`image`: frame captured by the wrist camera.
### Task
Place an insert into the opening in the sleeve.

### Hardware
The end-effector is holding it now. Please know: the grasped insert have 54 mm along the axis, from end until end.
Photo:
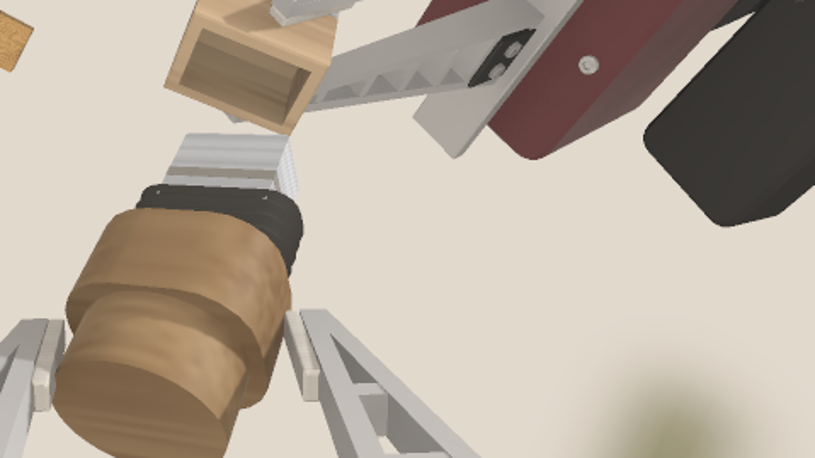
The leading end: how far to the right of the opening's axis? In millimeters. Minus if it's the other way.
+3.8
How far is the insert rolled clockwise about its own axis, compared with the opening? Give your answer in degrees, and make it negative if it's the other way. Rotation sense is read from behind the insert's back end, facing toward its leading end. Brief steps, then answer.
Across its leading end, its midline runs from x=196, y=156 to x=292, y=160
Matched to the opening, that would run from x=198, y=136 to x=289, y=180
So it's rolled about 32° counterclockwise
So: -32
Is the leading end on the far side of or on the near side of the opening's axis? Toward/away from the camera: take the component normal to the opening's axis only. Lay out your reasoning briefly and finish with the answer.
Leading end at x=243, y=158, opening at x=243, y=78
Gap along the axis ≈ 15.7 mm
Pushed straight in, it lands at x=257, y=102
Its miss has a component of 19.9 px to the far side
Scale that way ≈ 4.19 px/mm
Offset = 19.9 / 4.19 = 4.7 mm
So: far side
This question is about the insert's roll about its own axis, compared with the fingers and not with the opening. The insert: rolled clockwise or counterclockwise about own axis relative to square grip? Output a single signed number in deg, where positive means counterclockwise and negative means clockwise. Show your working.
Across its leading end, its midline runs from x=196, y=156 to x=292, y=160
Square in the fingers, that would run from x=195, y=148 to x=293, y=168
So it's rolled about 13° counterclockwise
So: +13
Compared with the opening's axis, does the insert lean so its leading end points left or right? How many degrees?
6° right
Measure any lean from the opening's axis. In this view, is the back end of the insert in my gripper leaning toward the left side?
Yes
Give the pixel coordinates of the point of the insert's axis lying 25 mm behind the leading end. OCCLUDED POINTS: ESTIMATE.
x=201, y=260
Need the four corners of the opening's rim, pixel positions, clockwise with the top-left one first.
x=202, y=27, x=311, y=72, x=281, y=125, x=178, y=84
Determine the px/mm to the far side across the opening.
4.3
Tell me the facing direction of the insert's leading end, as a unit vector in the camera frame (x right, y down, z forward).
[0.31, -0.63, 0.71]
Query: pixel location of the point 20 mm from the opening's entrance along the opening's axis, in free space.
x=223, y=149
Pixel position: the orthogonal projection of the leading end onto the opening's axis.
x=227, y=133
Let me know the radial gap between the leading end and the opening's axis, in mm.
6.1
